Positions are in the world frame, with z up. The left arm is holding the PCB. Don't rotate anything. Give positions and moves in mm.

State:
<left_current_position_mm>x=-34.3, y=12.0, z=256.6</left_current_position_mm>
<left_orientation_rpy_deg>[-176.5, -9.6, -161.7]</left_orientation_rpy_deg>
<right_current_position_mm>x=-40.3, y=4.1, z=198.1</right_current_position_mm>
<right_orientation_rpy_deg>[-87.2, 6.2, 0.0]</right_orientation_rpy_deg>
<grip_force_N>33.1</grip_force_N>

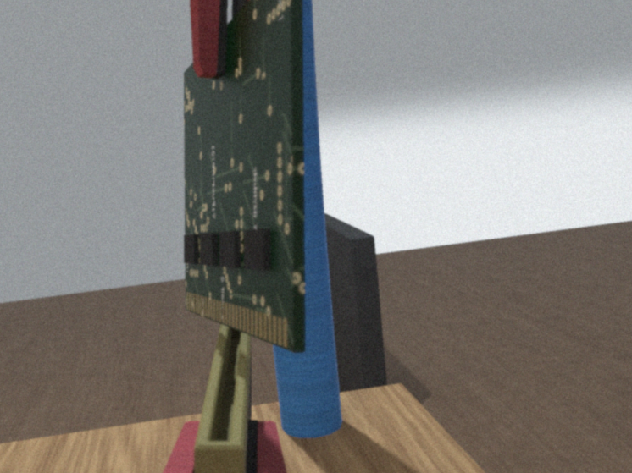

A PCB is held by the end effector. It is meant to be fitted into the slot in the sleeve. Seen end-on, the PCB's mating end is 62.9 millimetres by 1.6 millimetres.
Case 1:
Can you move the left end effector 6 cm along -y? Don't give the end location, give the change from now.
x=0.0, y=-60.0, z=0.0
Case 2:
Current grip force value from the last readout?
33.1 N
